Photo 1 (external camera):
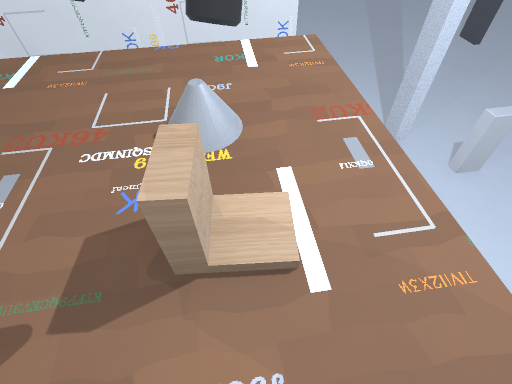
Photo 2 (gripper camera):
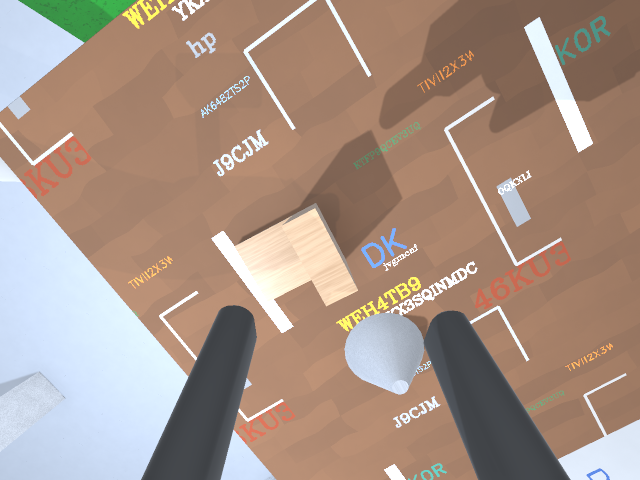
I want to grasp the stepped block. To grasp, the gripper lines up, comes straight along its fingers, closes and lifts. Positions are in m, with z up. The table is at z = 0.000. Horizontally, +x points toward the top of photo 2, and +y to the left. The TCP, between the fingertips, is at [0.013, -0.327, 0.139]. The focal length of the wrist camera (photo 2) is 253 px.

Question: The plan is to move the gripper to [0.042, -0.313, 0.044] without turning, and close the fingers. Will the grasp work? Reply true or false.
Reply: true
